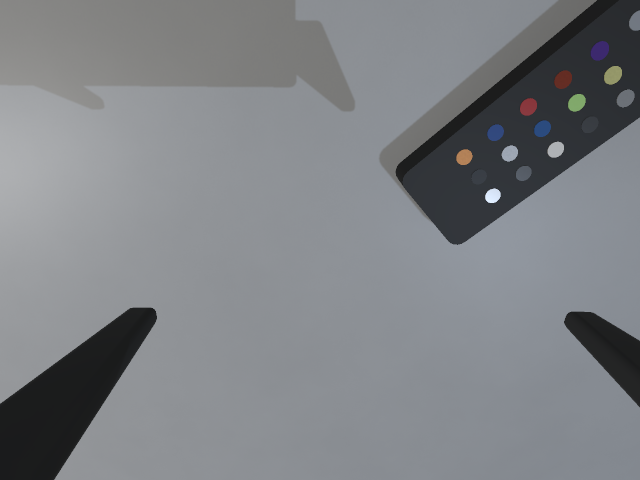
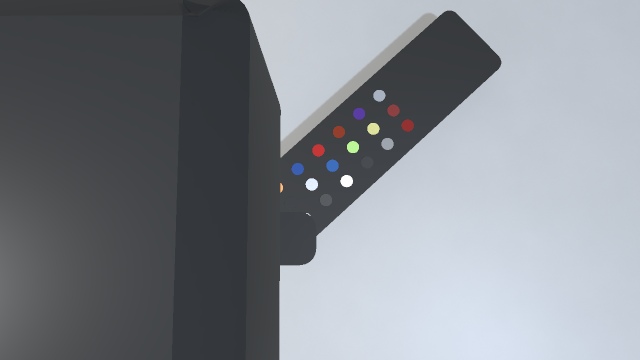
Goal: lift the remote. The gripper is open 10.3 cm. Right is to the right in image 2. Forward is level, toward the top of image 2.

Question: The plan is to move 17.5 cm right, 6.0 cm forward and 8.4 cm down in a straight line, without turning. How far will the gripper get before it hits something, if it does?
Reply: All the way
